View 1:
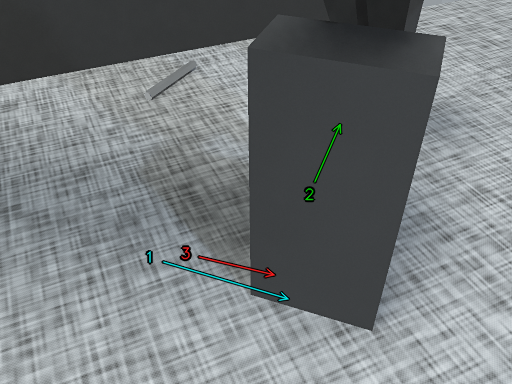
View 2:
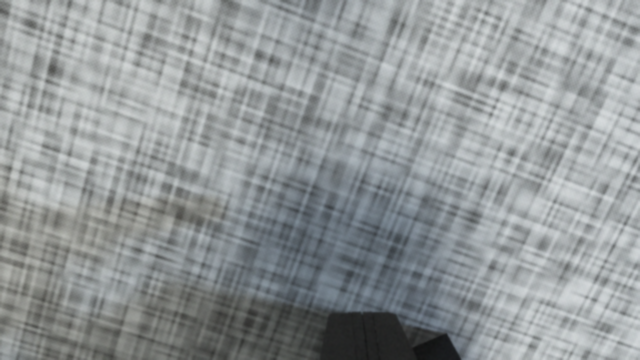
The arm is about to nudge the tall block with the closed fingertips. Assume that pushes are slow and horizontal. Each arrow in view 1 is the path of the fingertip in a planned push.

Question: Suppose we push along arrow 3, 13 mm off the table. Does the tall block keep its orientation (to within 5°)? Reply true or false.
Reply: false

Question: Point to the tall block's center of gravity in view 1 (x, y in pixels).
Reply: (330, 190)
